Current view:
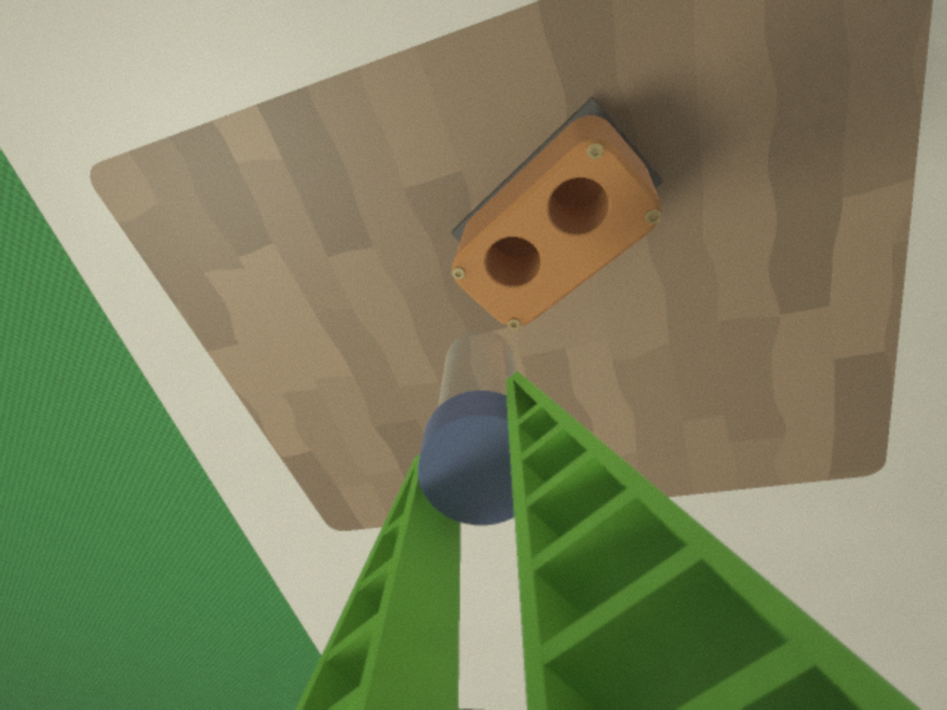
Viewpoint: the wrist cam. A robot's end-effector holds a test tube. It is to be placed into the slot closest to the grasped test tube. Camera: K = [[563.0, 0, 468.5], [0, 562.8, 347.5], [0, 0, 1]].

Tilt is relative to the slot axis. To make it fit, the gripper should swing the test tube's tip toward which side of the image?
Right
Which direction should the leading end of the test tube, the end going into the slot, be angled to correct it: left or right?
right
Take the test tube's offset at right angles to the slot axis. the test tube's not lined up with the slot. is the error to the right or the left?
to the left
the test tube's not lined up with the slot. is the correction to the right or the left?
to the right
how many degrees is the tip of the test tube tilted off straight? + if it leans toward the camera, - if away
-16.7°
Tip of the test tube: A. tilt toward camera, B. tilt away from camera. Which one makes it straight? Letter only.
A
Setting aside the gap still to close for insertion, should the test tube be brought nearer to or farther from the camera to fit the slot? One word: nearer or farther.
nearer
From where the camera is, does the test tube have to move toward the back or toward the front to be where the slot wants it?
front
